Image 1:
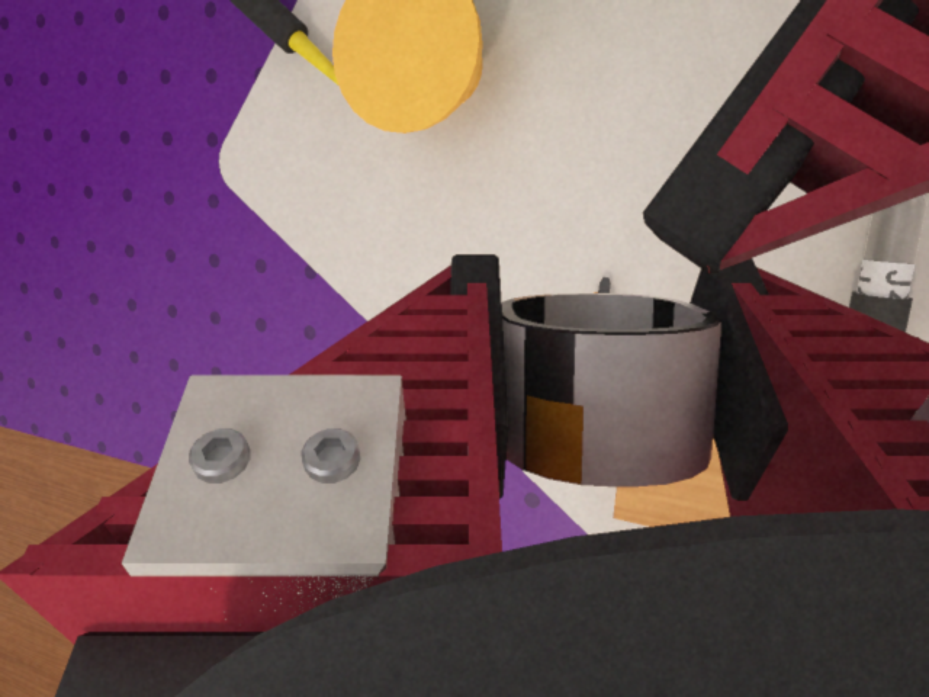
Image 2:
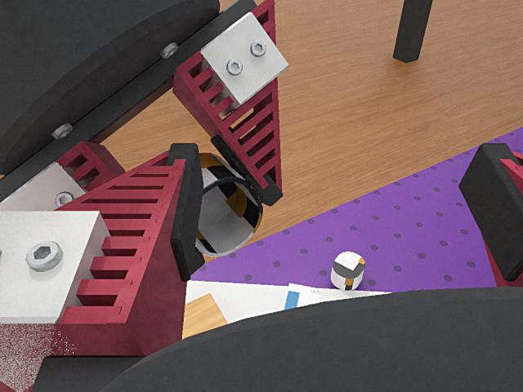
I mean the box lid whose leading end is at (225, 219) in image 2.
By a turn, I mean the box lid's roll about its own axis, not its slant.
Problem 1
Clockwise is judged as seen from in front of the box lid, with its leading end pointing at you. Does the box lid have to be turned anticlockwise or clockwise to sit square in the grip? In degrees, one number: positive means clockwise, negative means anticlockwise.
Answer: 0
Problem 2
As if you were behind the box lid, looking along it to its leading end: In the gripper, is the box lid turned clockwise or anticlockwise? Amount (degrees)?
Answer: 0 deg
